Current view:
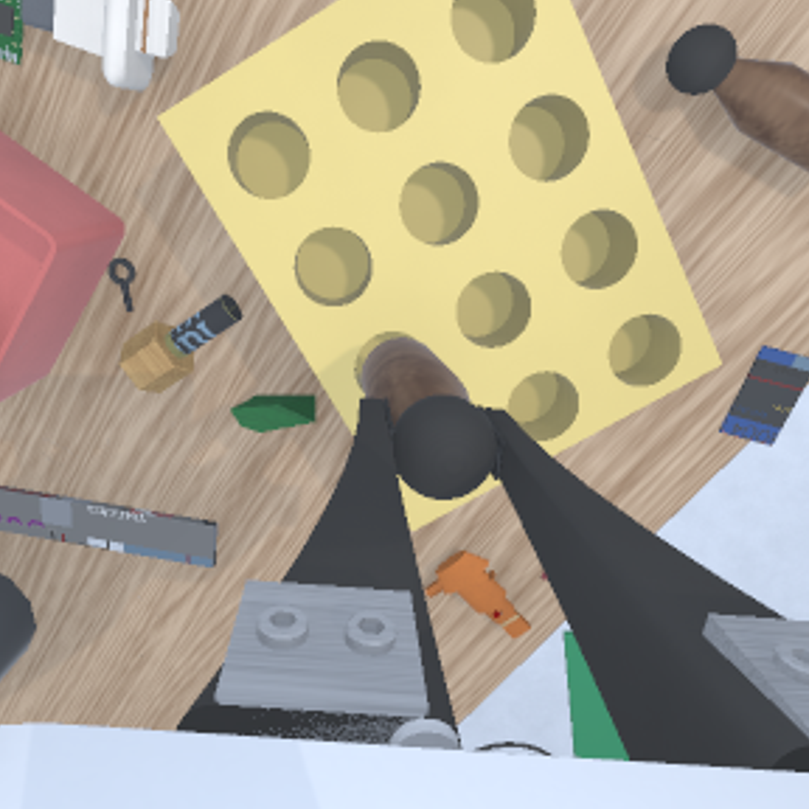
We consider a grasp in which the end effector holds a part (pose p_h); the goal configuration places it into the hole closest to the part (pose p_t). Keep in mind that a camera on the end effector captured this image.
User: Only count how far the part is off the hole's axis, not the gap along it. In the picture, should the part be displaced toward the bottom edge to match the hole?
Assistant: Yes
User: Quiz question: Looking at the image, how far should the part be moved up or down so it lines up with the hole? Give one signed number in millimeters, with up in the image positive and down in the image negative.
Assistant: -3.6 mm
